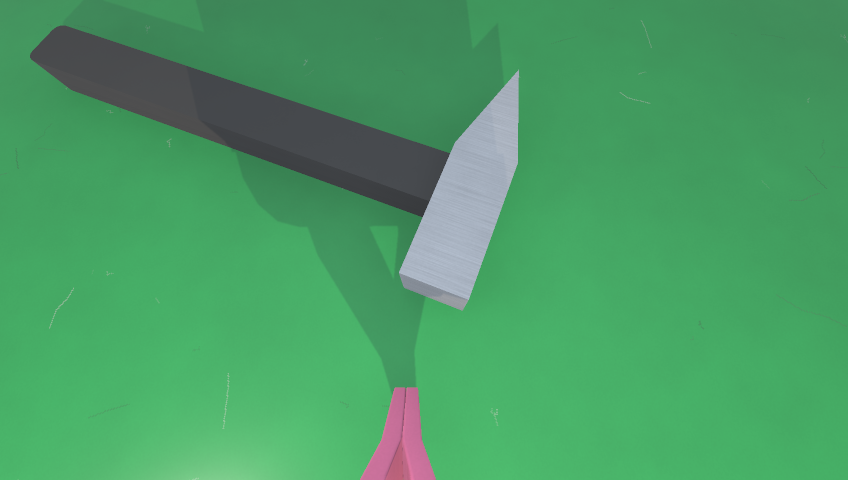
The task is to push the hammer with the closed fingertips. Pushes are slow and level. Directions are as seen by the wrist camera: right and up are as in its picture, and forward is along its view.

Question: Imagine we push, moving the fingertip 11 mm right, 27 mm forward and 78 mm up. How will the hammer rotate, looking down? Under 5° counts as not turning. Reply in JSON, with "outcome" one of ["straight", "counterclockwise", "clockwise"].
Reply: {"outcome": "straight"}
